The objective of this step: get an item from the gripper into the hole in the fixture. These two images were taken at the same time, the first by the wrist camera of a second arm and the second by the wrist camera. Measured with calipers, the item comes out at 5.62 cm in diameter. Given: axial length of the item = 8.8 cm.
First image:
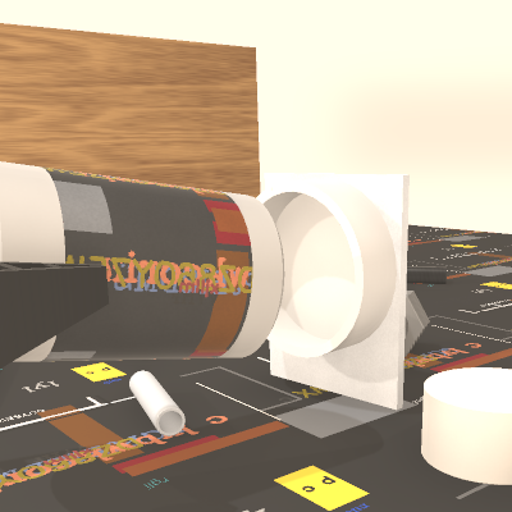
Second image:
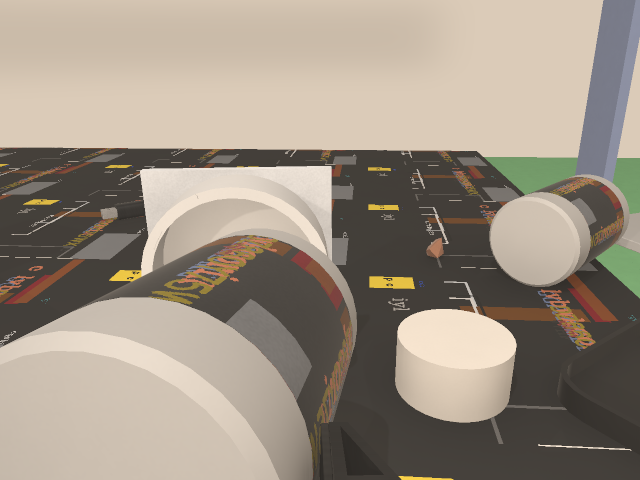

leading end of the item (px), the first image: (243, 277)
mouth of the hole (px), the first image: (294, 271)
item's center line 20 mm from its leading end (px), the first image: (191, 274)
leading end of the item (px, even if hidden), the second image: (266, 317)
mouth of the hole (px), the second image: (236, 278)
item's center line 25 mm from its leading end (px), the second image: (239, 350)
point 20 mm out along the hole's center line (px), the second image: (230, 302)
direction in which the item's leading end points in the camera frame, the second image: [0.16, -0.18, 0.97]
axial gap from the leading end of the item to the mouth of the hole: 40.3 mm
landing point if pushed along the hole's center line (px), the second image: (272, 266)
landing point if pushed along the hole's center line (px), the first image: (319, 263)
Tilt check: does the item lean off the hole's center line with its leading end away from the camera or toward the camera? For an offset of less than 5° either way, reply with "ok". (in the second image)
away
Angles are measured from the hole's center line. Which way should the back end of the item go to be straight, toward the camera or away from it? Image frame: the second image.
Away from the camera, by 6°.
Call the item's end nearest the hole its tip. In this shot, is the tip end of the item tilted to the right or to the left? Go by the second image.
It's tilted to the right.
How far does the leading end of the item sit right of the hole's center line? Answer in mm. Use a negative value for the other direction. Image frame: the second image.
12.3
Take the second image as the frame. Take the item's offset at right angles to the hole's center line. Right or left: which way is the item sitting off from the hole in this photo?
right
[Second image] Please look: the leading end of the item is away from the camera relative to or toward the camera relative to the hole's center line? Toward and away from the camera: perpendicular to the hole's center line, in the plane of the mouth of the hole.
toward
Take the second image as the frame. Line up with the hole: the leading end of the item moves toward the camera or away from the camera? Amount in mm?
7.6 mm away
